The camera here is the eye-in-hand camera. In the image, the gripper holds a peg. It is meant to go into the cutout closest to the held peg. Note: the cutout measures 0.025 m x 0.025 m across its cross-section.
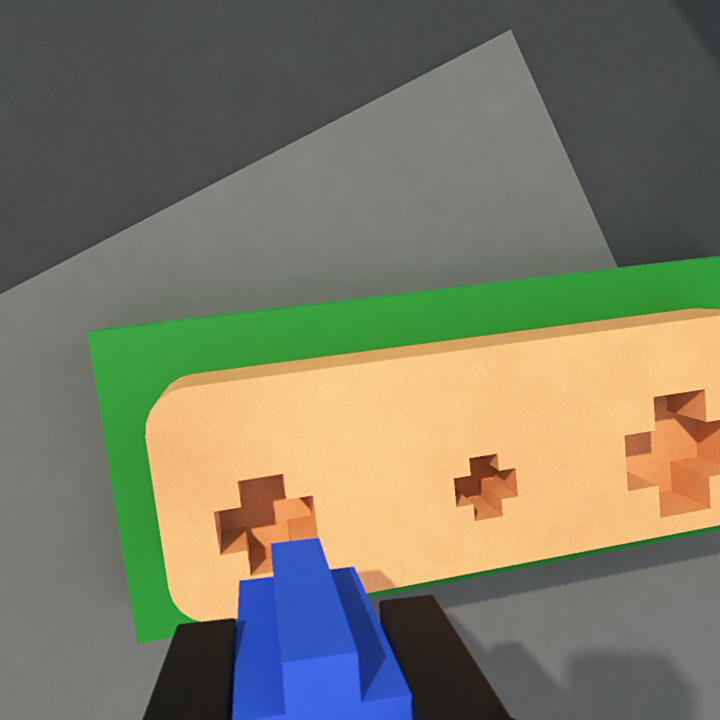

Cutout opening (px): [266, 525]
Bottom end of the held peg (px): [299, 596]
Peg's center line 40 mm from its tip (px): [318, 704]
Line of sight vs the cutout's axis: 20°
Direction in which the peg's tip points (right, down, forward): [-0.16, -0.04, 0.99]
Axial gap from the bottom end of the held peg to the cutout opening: 35 mm
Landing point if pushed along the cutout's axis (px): [286, 535]
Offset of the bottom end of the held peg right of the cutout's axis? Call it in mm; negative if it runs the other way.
4
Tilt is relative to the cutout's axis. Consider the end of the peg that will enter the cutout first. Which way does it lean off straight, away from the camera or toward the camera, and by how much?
Away from the camera, 4°
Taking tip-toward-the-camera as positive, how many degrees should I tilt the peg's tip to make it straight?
4 degrees
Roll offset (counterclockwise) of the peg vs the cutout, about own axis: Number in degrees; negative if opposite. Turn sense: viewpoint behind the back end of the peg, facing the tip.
-3
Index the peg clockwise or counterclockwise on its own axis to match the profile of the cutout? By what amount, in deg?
Counterclockwise, 3°
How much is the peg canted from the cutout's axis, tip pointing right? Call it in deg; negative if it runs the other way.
1
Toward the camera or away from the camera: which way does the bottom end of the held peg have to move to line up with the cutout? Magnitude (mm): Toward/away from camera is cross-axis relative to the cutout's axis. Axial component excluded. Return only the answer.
Toward, 4 mm
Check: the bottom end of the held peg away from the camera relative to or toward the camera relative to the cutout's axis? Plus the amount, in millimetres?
Away, 4 mm
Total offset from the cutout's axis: 6 mm
